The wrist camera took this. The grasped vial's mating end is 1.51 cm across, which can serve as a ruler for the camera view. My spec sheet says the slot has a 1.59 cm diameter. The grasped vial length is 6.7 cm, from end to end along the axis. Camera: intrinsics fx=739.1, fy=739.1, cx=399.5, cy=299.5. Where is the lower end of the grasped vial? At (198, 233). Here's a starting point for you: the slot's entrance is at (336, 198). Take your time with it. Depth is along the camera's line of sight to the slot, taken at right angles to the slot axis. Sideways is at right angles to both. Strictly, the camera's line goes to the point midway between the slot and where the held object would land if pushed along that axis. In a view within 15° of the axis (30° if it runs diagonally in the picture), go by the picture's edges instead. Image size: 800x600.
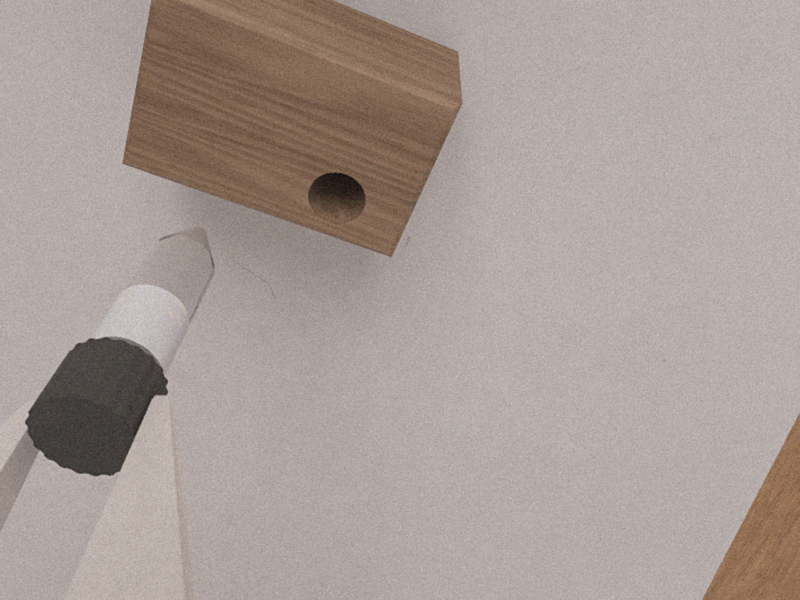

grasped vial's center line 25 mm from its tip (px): (165, 292)
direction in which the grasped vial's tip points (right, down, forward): [0.06, -0.58, 0.81]
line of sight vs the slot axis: 29°
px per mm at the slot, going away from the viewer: 3.2
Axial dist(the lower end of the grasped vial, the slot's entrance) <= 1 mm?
no
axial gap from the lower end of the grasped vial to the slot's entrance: 0.0289 m
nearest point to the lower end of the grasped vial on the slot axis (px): (324, 255)
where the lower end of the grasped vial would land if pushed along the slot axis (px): (226, 178)
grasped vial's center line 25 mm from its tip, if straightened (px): (168, 294)
